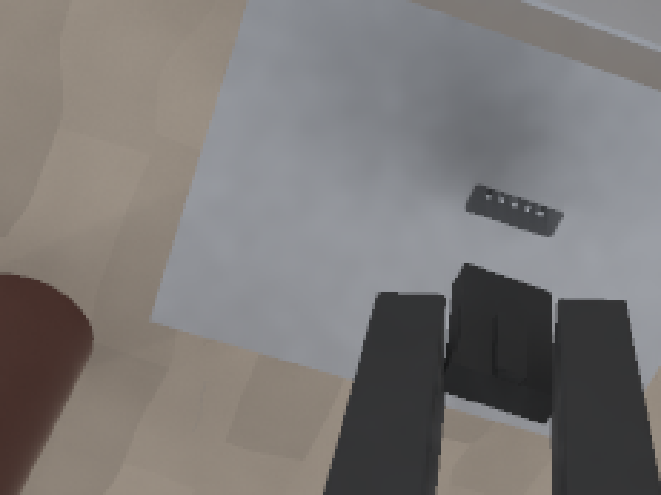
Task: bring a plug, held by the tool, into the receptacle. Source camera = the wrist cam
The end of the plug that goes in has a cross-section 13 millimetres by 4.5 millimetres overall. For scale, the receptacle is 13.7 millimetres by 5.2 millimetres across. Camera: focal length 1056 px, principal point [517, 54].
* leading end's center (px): [502, 287]
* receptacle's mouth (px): [514, 211]
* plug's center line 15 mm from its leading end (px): [499, 371]
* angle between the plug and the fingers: 0.0°
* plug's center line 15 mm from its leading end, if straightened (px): [499, 371]

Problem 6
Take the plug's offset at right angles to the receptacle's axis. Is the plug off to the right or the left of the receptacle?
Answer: It's off to the left.

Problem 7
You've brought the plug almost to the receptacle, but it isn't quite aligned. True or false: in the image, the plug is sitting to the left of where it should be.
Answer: True

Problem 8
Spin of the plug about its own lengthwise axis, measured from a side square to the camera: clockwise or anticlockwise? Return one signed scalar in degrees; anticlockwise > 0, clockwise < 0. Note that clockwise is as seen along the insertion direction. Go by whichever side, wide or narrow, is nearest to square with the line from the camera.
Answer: -22.1

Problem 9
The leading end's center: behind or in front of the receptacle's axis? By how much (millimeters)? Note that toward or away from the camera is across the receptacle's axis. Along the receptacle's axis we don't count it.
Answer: behind, 4 mm

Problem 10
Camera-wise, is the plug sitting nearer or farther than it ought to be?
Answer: farther

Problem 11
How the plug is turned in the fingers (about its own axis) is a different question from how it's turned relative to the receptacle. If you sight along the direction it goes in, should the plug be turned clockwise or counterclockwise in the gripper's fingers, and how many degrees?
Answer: Counterclockwise, 22.0 degrees
